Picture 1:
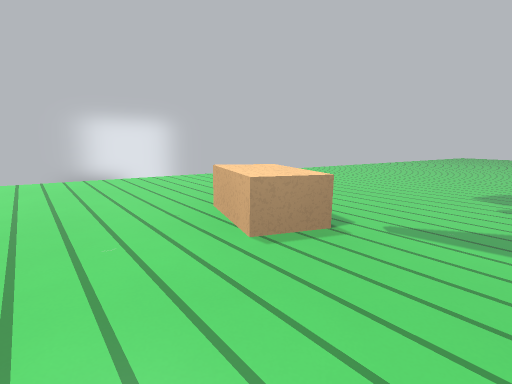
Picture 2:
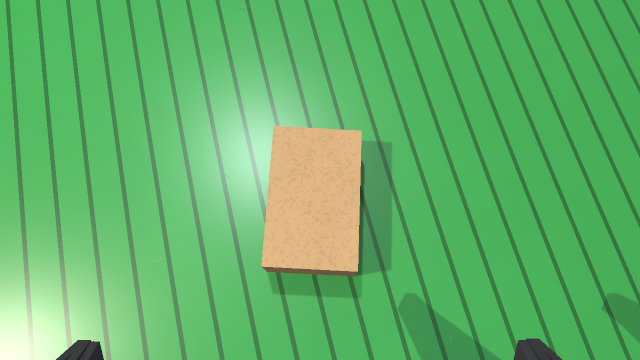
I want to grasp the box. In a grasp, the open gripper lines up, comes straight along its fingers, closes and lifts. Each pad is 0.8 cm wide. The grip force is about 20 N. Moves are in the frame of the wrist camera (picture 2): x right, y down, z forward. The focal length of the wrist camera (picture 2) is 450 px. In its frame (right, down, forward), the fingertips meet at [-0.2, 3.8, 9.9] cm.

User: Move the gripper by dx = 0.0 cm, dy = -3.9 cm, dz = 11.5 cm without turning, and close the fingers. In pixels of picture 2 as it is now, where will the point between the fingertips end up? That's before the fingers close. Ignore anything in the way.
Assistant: [315, 178]

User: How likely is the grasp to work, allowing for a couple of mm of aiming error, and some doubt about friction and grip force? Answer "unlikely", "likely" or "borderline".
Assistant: unlikely
